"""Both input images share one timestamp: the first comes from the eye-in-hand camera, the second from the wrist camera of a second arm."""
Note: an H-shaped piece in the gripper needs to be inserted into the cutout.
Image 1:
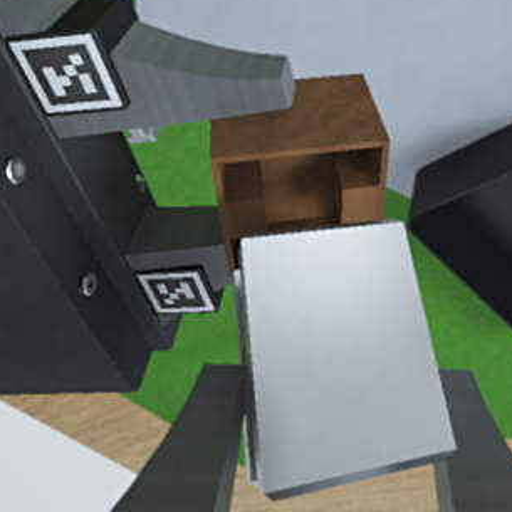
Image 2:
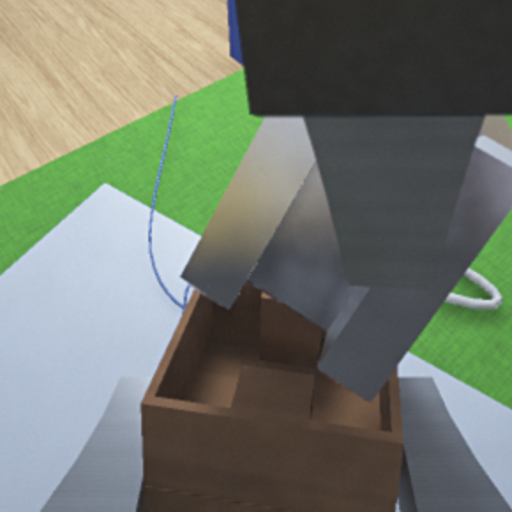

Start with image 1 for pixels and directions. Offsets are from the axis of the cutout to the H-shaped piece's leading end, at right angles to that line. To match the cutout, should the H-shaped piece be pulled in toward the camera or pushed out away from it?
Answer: Pulled in

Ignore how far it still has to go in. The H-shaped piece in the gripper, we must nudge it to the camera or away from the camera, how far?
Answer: To the camera, 0.9 mm.

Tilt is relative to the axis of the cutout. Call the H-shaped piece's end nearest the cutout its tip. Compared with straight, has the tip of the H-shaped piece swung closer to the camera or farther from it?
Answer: closer

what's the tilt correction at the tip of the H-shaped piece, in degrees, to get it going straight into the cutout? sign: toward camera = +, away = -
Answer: -25°
